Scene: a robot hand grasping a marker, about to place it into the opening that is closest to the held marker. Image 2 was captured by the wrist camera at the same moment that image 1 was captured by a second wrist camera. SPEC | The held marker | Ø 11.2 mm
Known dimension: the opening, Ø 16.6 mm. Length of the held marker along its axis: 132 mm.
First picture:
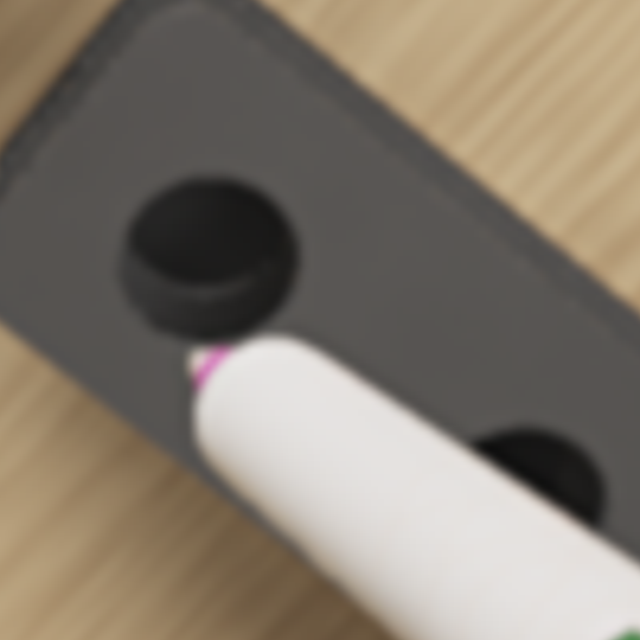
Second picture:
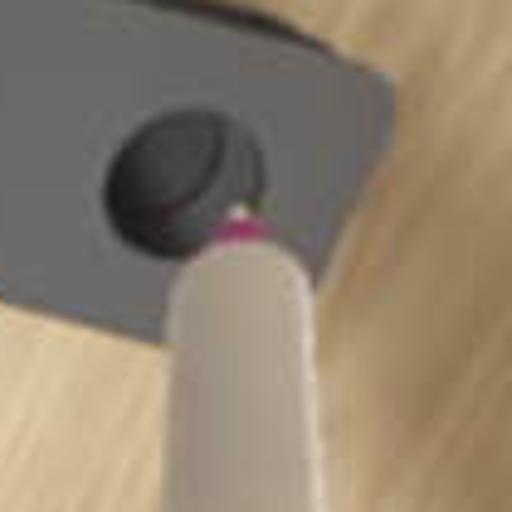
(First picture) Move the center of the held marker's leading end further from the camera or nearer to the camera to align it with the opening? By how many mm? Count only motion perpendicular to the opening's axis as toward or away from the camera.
nearer, 1.9 mm

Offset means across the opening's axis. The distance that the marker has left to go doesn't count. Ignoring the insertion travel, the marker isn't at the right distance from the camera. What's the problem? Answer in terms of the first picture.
It's too far from the camera.

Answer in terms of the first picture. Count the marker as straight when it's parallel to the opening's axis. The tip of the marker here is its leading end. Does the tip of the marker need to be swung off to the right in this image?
Yes.

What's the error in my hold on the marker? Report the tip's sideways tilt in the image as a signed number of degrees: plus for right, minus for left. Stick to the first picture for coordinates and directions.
-14.6°

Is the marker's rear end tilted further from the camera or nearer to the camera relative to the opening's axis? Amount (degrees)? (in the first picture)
nearer, 3.6°

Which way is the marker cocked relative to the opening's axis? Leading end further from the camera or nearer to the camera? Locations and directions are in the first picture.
further

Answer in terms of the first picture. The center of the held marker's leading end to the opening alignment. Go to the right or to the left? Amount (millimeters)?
right, 1.5 mm

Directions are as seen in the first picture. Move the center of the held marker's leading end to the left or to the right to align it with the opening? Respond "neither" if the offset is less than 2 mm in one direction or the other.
neither
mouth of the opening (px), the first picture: [210, 265]
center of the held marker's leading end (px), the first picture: [201, 361]
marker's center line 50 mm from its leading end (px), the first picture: [416, 530]
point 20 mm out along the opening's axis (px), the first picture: [216, 329]
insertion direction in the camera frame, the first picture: [0.03, -0.36, 0.93]
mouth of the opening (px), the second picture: [182, 186]
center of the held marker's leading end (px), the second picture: [238, 212]
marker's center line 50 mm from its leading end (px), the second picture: [238, 475]
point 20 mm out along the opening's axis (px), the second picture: [225, 231]
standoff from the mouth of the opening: 22.2 mm
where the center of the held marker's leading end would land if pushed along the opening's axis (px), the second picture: [189, 163]
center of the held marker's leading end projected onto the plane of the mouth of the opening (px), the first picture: [195, 287]
